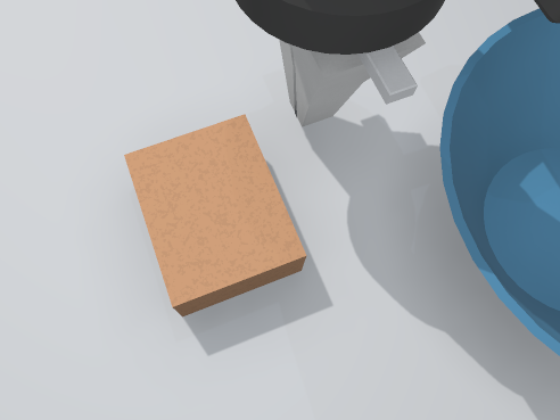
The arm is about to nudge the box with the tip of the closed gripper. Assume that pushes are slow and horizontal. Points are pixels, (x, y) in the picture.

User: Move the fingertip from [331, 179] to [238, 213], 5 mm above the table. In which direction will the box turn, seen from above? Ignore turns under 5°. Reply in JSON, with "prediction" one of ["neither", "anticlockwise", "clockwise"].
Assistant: {"prediction": "neither"}
